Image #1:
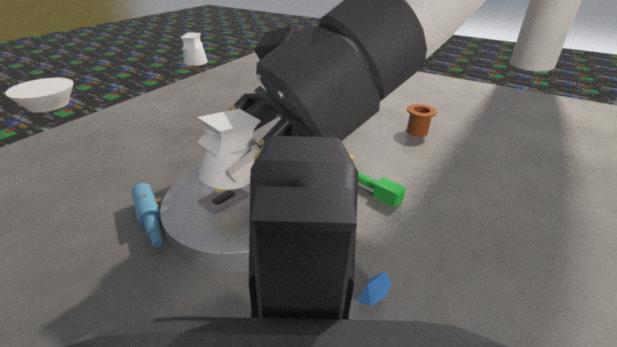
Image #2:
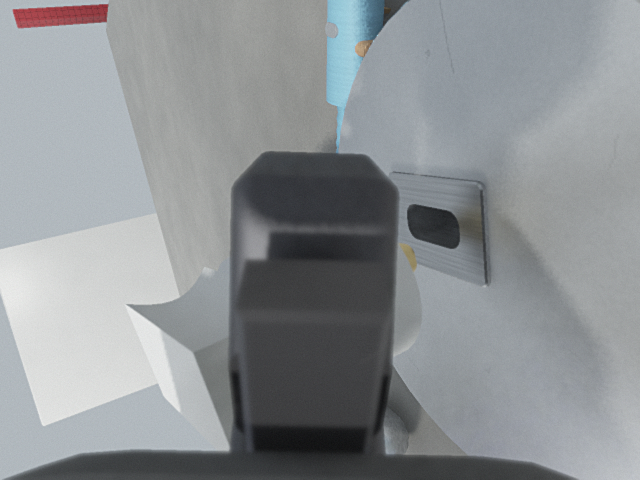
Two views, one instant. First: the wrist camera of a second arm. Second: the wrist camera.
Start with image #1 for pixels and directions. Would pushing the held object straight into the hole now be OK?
No. Swing the held object's tail end 11° left, pivoting on its tip. Turn it 2° clockwise, as seen from its tail end. Shift the held object 1.3 mm left and 3.6 mm to the far side. Then guide it straight in.

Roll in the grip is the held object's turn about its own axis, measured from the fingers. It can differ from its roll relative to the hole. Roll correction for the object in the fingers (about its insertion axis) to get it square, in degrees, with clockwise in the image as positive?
23°

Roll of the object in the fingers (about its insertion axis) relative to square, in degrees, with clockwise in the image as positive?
-23°
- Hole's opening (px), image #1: (223, 197)
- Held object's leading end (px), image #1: (224, 187)
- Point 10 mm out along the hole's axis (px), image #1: (222, 186)
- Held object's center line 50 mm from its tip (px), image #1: (230, 120)
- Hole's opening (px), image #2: (431, 225)
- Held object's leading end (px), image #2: (390, 254)
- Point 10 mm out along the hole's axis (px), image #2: (395, 237)
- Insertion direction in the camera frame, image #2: [0.87, -0.26, 0.42]
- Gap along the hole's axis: 11.2 mm
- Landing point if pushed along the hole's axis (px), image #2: (430, 240)
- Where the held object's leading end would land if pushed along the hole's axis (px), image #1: (226, 200)

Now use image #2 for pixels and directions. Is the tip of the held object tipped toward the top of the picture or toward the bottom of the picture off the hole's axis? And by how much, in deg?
Up, 9°

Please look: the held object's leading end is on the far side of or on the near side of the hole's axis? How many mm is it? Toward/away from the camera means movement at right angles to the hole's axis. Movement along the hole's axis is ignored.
Far side, 2.1 mm

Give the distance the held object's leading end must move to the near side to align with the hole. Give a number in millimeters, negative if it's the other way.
2.1
